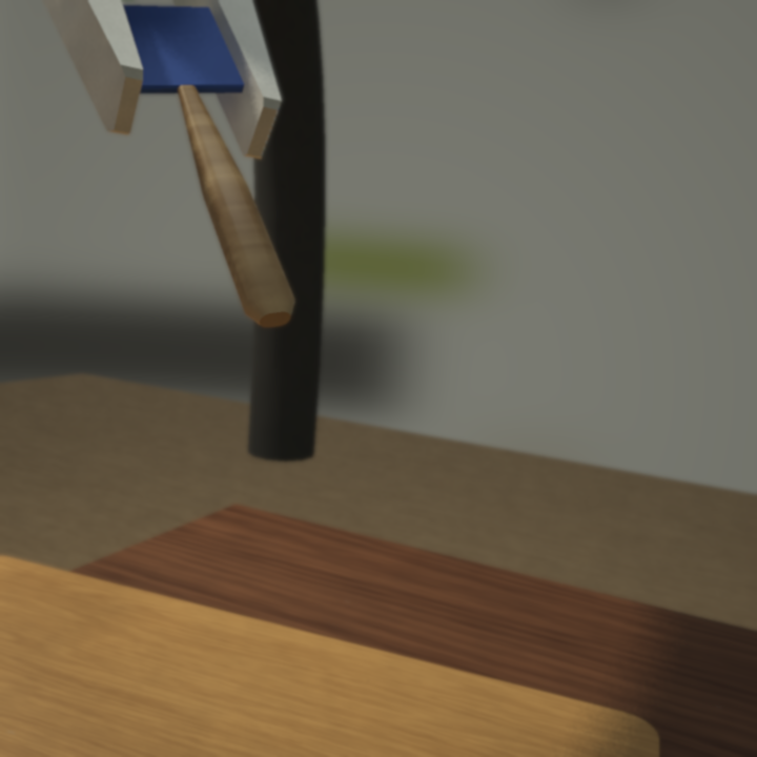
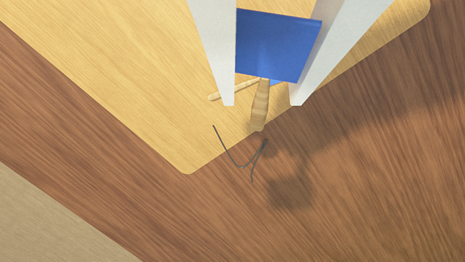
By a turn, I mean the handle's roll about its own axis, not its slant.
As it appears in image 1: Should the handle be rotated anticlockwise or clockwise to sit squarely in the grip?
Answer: Clockwise
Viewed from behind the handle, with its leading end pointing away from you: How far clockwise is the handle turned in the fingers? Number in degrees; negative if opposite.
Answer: 13.0
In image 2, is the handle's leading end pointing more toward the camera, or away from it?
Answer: Away
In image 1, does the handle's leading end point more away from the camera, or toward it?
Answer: Toward
